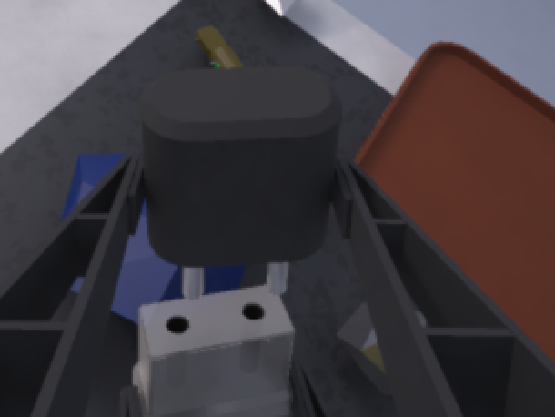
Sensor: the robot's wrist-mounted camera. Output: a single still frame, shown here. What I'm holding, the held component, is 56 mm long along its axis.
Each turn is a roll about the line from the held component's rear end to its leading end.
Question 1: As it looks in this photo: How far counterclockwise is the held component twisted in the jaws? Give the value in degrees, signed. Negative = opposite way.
5
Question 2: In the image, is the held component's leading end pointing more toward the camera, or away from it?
away
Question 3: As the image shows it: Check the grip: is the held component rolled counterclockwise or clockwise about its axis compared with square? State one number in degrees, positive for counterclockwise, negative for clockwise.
5
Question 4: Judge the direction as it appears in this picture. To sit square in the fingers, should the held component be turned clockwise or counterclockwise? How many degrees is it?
clockwise, 5 degrees
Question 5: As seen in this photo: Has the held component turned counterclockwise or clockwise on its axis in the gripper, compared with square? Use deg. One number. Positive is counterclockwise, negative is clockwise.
5
